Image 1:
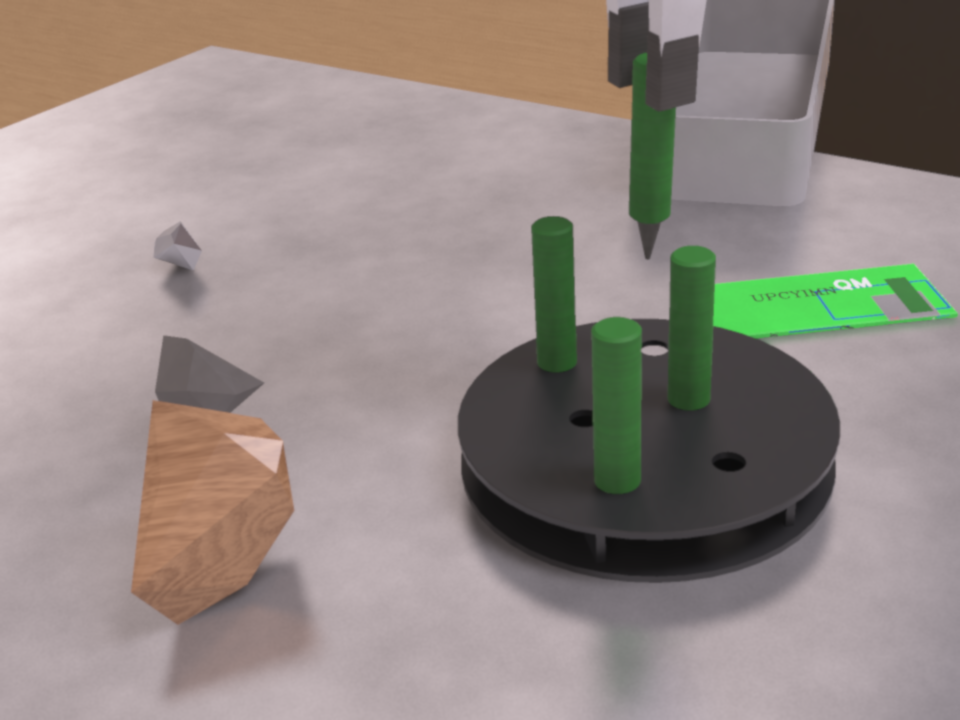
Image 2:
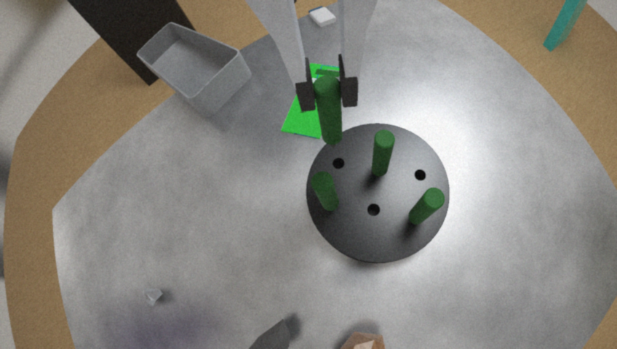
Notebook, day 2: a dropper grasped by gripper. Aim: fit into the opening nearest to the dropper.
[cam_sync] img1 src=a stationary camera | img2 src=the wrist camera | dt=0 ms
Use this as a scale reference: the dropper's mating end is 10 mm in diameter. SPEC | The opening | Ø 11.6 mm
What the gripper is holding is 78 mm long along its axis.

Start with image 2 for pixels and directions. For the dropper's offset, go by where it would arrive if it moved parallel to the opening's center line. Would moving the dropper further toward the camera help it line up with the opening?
No
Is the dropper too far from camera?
No
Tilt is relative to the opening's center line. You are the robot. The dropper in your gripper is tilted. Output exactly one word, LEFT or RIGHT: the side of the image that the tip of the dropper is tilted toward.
LEFT
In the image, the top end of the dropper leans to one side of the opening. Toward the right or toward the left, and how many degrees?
Toward the right, 3°
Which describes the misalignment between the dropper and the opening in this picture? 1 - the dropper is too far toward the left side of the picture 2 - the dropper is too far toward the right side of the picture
1
